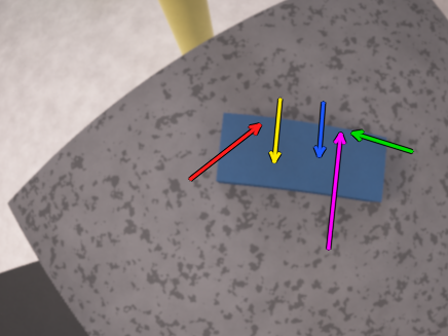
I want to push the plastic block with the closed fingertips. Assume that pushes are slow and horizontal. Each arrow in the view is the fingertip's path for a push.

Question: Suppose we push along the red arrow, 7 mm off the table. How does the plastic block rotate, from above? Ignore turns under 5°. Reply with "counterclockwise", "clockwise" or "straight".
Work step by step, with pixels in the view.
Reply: The push goes from (190, 178) to (259, 125).
In the view, it goes mostly right.
The center of mass is at (302, 158).
The push's line passes above the center of mass.
Pushing right, above the center of mass, turns it clockwise.
Answer: clockwise
